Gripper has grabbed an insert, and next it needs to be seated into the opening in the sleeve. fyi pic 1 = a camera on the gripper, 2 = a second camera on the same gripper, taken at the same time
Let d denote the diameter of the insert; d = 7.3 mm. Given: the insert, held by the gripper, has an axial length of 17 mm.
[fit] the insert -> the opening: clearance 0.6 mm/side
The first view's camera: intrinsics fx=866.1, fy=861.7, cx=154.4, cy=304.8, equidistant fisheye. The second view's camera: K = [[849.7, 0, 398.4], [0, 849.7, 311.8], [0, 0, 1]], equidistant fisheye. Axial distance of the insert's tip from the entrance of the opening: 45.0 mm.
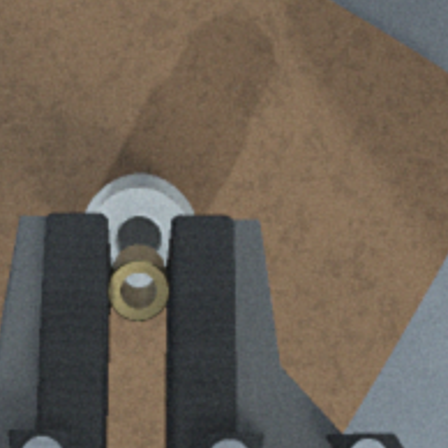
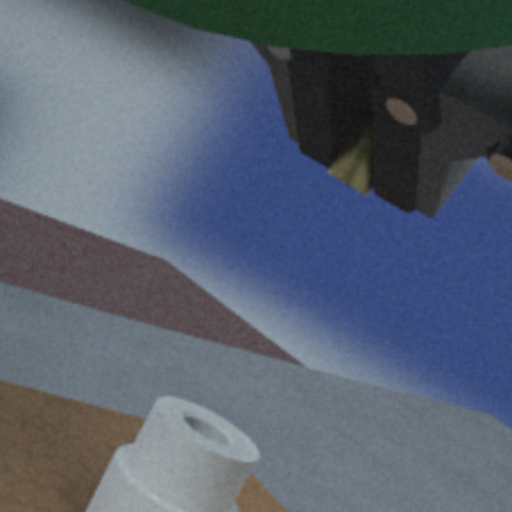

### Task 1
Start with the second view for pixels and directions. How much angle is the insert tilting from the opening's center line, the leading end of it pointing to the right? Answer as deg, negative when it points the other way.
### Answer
0
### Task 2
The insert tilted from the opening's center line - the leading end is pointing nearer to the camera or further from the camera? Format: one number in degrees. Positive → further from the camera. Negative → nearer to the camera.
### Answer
0
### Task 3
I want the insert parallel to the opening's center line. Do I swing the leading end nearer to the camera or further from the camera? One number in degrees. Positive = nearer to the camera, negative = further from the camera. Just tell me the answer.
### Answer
0
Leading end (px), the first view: (138, 271)
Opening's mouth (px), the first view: (139, 238)
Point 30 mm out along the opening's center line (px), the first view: (139, 258)
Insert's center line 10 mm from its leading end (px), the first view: (138, 282)
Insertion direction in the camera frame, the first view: [-0.02, -0.18, 0.98]
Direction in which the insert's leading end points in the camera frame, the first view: [-0.02, -0.18, 0.98]
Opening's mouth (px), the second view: (208, 428)
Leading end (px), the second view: (347, 184)
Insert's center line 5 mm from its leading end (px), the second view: (364, 157)
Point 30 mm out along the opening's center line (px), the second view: (299, 267)
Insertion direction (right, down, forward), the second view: [-0.51, 0.86, 0.07]
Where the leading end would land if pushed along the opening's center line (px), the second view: (208, 428)
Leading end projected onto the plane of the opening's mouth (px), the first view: (139, 238)
